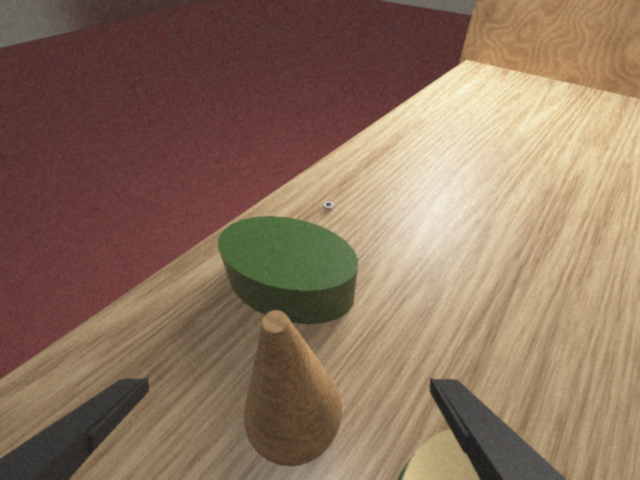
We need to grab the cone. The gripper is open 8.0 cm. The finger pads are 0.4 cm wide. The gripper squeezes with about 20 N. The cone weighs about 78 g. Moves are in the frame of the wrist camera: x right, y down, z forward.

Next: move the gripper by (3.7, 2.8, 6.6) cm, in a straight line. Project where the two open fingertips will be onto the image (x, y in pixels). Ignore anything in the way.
(295, 383) and (460, 383)

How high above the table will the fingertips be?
6.3 cm

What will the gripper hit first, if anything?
The cone

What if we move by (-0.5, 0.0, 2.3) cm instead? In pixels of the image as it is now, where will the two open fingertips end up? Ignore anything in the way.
(168, 356) and (394, 356)

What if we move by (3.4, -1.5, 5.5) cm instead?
(286, 298) and (463, 298)
